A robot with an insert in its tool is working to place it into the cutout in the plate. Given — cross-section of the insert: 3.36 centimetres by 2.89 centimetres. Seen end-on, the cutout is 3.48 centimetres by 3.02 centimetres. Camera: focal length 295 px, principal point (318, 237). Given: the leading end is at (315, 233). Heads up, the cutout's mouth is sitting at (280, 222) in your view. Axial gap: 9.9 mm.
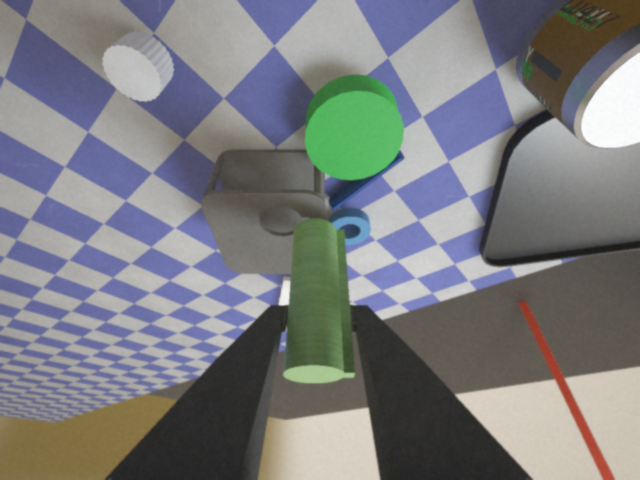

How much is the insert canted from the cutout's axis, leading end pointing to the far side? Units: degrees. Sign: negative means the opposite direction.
0
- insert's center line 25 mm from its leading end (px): (315, 264)
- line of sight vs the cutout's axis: 47 deg
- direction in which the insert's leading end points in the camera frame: [0.00, -0.76, 0.64]
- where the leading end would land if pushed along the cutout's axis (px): (315, 222)
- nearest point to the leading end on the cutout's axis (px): (279, 233)
